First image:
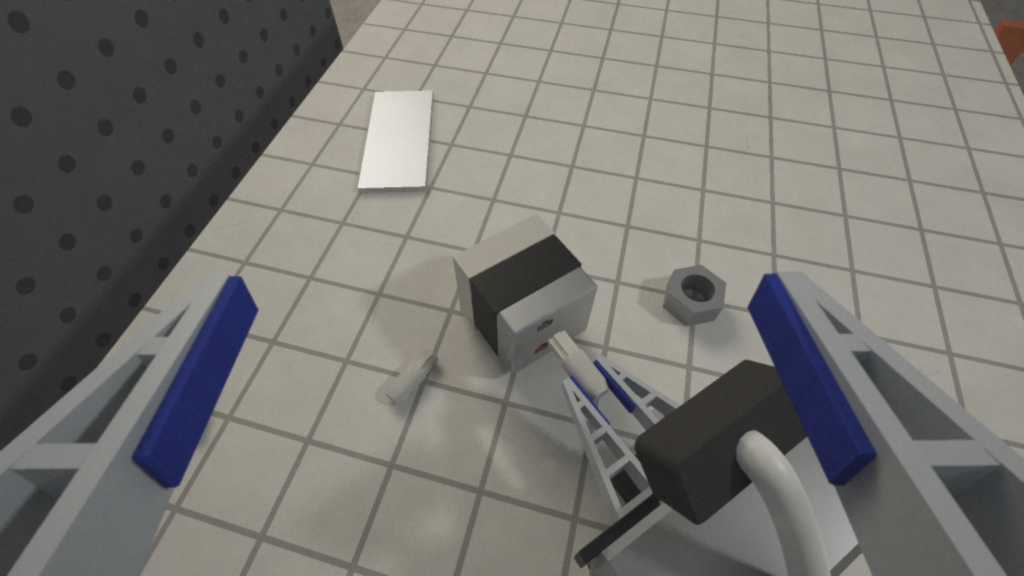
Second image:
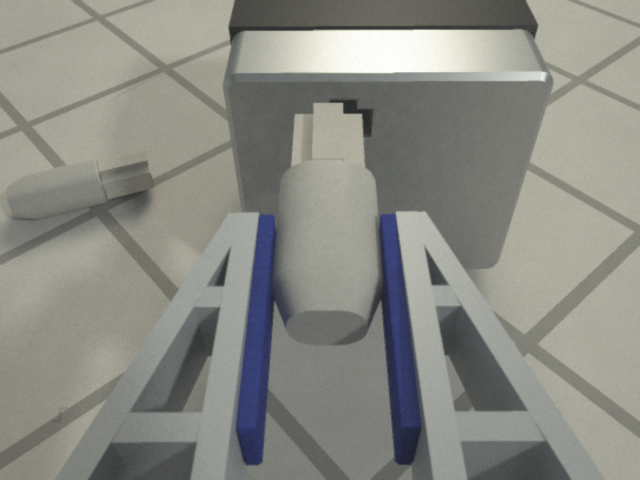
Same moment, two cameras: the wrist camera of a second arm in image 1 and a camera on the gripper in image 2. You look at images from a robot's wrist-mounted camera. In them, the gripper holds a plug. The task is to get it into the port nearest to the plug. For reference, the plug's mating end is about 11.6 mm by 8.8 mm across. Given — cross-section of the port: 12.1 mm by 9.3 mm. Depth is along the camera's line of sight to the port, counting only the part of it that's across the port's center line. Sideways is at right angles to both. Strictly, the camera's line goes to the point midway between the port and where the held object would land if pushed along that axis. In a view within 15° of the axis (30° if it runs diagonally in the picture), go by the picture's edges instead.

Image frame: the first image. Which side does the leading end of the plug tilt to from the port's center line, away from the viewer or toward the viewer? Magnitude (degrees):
Toward, 1 degree
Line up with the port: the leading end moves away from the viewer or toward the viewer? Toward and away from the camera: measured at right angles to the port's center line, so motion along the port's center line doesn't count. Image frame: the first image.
Away
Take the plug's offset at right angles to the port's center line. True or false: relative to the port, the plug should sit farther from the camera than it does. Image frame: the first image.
True
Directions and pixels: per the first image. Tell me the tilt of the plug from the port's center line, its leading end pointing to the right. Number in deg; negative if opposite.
1
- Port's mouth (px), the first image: [544, 325]
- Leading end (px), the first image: [555, 337]
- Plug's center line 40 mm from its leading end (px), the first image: [598, 392]
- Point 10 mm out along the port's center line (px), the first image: [554, 337]
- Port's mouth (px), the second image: [342, 123]
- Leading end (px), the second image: [328, 128]
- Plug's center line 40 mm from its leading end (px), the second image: [327, 315]
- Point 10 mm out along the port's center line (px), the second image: [343, 154]
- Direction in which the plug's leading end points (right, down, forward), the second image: [0.01, -0.73, 0.68]
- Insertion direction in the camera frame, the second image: [0.00, -0.72, 0.69]
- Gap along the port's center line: 14.1 mm
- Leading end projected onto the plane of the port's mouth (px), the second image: [328, 84]
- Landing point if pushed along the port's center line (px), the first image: [541, 320]
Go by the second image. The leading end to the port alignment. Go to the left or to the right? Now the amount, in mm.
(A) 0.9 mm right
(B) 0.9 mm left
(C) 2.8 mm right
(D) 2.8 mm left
C
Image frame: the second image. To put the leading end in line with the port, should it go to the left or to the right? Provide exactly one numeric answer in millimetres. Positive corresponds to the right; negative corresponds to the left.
2.8
